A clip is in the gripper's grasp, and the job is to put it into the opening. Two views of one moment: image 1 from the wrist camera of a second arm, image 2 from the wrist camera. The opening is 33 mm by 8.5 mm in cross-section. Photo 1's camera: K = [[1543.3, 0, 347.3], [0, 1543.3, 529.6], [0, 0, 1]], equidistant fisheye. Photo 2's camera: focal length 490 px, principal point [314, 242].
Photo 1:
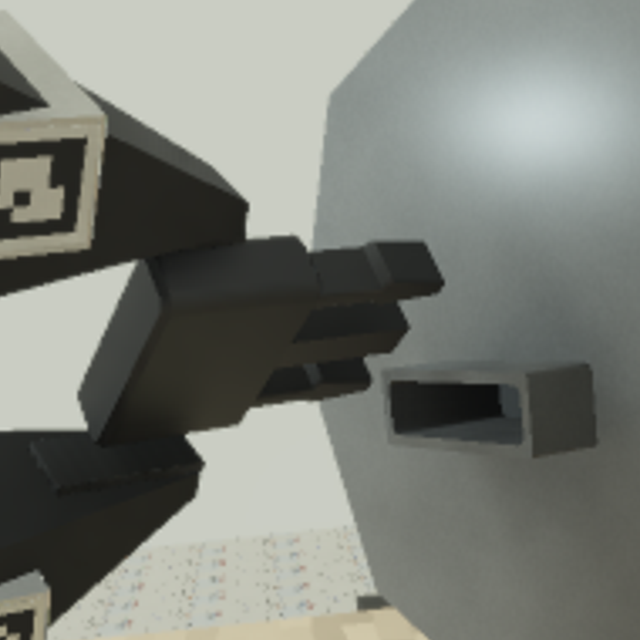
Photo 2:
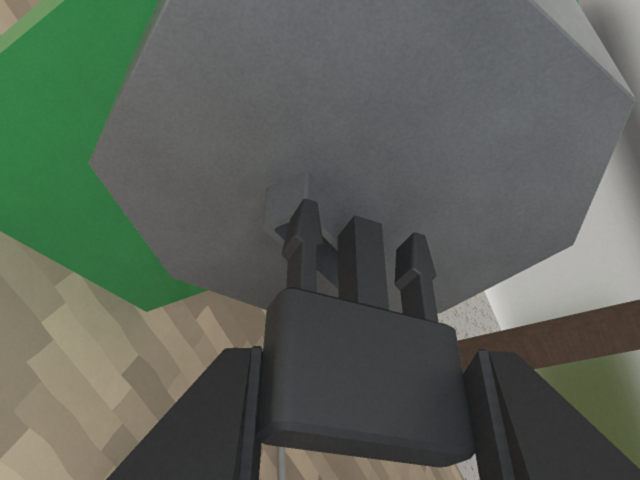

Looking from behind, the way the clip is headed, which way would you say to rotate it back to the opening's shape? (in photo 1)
Clockwise.
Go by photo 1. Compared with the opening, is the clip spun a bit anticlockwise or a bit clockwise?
anticlockwise
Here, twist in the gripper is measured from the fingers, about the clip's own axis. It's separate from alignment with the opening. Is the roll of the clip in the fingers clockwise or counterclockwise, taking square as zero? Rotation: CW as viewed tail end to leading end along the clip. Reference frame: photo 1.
Clockwise
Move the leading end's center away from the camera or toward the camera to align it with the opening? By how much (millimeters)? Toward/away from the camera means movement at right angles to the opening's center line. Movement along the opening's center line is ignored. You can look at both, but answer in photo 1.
Toward, 8.3 mm
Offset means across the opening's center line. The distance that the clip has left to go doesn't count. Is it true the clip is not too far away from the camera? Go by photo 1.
No
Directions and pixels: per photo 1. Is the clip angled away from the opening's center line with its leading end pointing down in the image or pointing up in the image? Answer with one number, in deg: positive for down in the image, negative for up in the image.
0
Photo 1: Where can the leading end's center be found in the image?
[393, 318]
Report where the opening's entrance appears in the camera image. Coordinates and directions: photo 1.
[452, 411]
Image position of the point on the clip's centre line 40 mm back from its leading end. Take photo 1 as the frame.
[151, 349]
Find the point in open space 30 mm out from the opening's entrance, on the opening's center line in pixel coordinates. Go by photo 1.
[274, 440]
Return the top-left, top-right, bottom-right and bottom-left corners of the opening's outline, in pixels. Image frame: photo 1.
[388, 380], [519, 385], [524, 446], [393, 434]
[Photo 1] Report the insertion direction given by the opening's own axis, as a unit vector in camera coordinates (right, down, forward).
[0.85, -0.17, 0.51]
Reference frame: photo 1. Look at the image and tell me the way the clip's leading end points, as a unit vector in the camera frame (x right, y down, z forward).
[0.85, -0.17, 0.51]
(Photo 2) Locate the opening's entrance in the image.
[325, 259]
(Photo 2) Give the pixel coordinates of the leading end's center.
[359, 228]
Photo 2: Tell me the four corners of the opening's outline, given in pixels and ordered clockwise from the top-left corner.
[271, 228], [303, 216], [372, 285], [343, 294]
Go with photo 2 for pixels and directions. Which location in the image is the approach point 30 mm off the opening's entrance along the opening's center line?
[325, 379]
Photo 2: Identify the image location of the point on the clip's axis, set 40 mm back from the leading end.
[368, 417]
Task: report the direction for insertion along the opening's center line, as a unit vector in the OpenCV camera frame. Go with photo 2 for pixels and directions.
[0.01, -0.80, 0.60]
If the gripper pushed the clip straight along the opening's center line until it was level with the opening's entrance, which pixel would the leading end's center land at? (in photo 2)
[358, 219]
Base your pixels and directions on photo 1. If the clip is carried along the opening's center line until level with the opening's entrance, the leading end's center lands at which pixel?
[407, 317]
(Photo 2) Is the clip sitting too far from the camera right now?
No
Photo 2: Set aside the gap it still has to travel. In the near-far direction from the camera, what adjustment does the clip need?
Move it farther from the camera.
